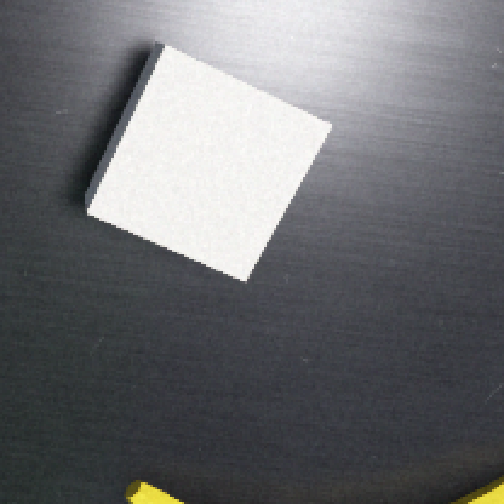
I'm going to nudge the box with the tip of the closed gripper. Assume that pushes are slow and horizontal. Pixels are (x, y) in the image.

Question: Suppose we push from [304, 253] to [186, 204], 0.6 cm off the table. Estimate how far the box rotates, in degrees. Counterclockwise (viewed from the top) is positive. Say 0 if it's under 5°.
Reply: -25
